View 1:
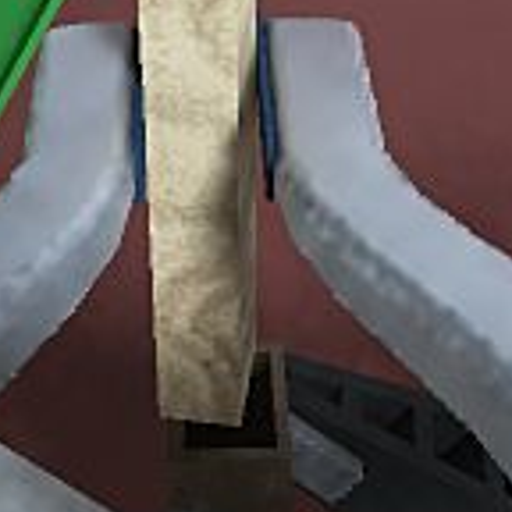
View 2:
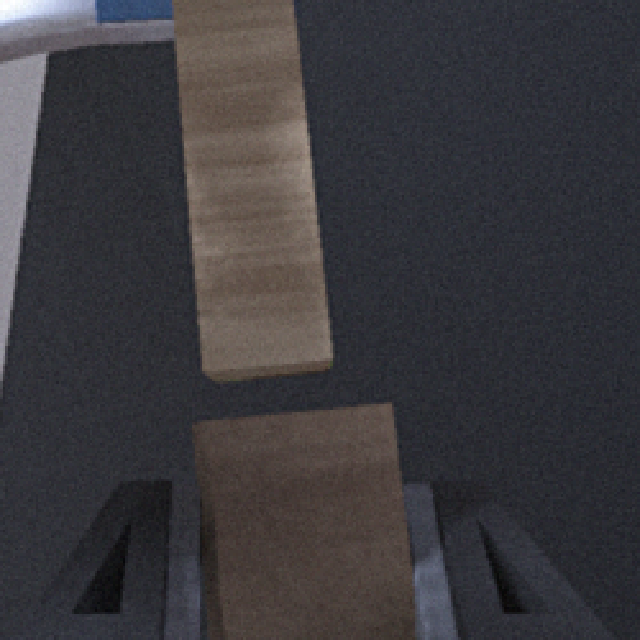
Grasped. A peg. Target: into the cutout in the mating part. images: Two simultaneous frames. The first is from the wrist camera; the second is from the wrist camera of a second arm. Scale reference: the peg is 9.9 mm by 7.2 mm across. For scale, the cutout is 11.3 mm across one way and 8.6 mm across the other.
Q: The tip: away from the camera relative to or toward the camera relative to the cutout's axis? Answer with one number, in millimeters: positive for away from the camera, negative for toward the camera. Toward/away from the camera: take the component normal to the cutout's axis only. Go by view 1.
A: -0.8
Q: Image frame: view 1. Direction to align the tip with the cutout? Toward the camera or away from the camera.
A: Away
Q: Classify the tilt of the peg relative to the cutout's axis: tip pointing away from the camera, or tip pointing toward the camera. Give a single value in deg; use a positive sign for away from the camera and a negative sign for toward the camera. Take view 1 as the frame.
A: 0
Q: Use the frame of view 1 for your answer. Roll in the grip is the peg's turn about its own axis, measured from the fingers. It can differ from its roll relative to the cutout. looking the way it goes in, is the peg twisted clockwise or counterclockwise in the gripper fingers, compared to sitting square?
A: clockwise
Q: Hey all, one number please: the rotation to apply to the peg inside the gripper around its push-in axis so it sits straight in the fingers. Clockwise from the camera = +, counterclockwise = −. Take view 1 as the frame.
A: -11°
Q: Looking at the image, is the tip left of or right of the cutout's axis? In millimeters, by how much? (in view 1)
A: Left, 1.6 mm
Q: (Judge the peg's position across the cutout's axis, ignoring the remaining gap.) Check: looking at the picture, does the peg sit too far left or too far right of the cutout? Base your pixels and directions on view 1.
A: Too far left
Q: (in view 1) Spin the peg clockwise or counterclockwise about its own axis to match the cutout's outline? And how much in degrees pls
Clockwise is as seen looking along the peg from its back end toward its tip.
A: Counterclockwise, 11°
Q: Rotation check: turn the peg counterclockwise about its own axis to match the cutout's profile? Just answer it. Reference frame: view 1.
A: Yes
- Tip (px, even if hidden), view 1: (209, 384)
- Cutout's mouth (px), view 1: (227, 399)
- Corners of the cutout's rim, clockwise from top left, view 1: (181, 355), (270, 352), (277, 447), (181, 450)
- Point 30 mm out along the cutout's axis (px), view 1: (223, 141)
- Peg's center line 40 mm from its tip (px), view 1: (200, 13)
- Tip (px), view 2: (270, 376)
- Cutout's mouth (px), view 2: (288, 414)
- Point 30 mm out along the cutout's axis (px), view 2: (250, 37)
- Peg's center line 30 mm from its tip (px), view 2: (235, 10)
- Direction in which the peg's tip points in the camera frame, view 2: [0.09, 0.95, -0.30]
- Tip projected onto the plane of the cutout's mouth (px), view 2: (274, 415)
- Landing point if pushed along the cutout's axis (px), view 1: (210, 406)
